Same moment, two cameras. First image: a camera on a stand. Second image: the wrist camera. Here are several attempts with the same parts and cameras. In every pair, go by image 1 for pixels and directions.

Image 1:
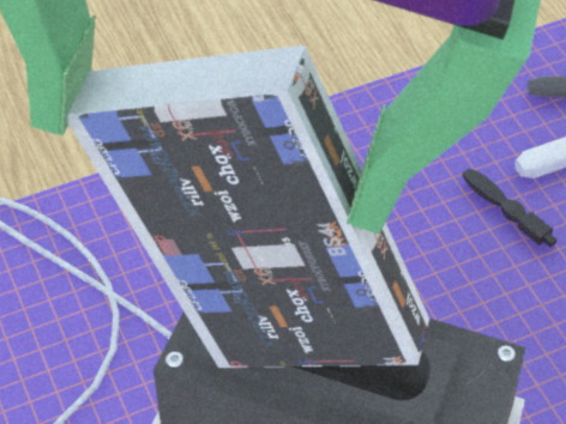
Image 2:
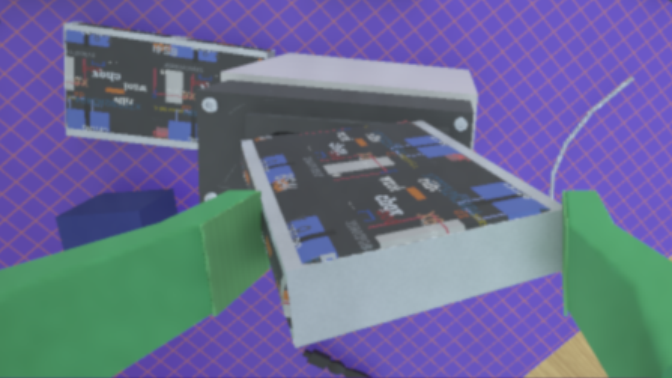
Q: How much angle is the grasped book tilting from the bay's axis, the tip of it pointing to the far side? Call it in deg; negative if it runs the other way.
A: -7
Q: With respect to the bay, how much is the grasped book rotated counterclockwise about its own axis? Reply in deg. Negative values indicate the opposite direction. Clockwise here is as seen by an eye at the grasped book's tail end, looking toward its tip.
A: +6
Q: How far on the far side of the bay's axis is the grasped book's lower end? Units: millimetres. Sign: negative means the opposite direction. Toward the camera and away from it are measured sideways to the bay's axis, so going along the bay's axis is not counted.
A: -7
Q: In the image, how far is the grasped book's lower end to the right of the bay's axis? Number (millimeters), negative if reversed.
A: 0
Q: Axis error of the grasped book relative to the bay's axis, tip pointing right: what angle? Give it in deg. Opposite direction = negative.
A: +21
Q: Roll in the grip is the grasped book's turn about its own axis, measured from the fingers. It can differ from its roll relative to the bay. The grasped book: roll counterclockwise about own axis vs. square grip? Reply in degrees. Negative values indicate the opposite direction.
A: -1
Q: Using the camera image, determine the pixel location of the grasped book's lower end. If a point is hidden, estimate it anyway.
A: (323, 343)
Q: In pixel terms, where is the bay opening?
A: (324, 347)

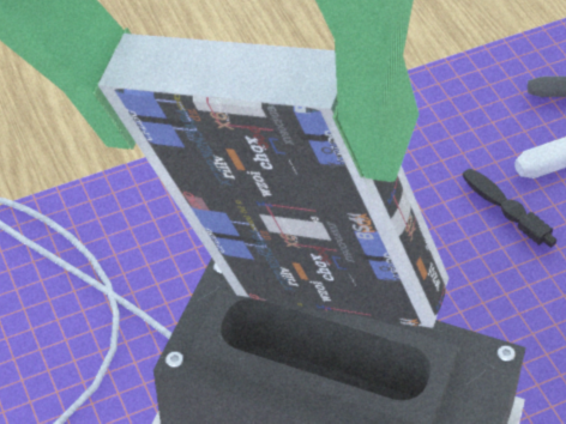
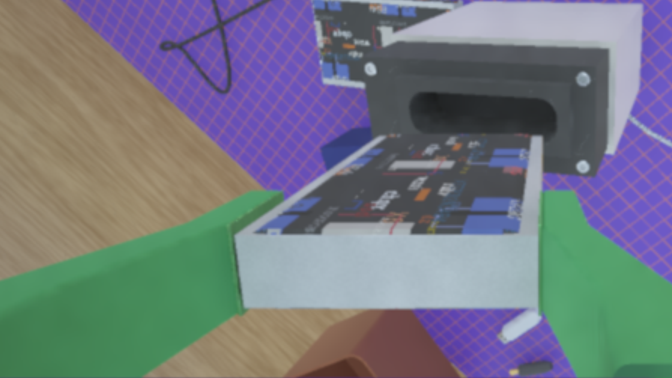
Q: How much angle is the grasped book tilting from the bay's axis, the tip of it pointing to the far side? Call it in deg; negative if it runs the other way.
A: +5
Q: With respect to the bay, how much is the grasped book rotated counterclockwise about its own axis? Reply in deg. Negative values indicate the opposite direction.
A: 0
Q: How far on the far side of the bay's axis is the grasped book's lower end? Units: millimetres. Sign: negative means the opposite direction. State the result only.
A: +9
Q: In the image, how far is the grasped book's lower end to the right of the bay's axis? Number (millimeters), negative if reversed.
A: +5
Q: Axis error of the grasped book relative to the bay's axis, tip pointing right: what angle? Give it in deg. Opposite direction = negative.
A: +17
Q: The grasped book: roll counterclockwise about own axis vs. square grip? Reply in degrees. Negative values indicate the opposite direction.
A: 0
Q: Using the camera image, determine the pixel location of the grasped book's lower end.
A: (342, 286)
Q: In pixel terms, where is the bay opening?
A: (324, 347)

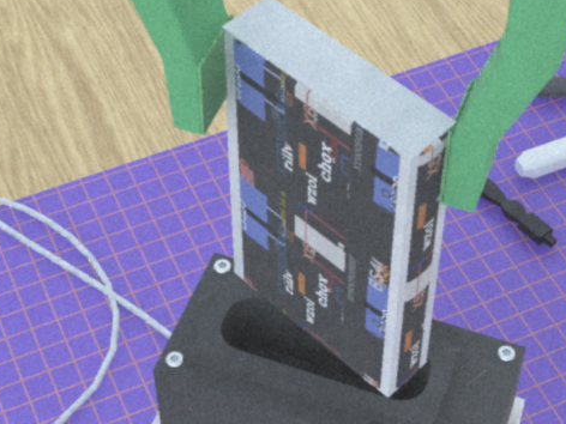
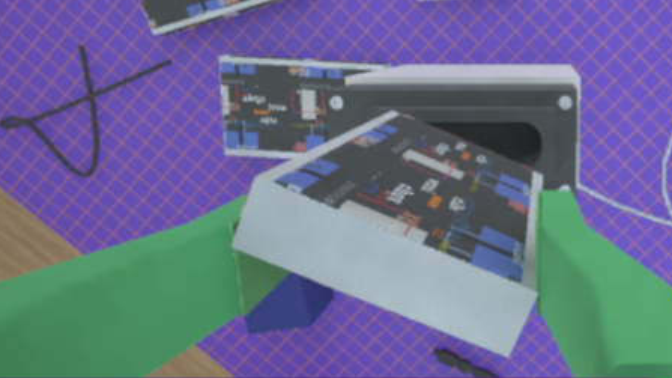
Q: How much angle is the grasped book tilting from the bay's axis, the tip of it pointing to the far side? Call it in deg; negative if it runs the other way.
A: 0
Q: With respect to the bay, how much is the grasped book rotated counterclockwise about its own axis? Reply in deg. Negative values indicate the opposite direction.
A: -24
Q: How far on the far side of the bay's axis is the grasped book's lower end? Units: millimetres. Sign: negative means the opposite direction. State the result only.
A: +5
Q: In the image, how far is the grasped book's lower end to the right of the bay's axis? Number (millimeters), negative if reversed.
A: +1
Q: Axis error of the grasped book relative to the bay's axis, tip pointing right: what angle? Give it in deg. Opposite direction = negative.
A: 0
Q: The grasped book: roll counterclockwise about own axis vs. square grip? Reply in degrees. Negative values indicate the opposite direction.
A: -24
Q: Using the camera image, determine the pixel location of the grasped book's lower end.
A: (329, 317)
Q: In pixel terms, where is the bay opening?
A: (324, 347)
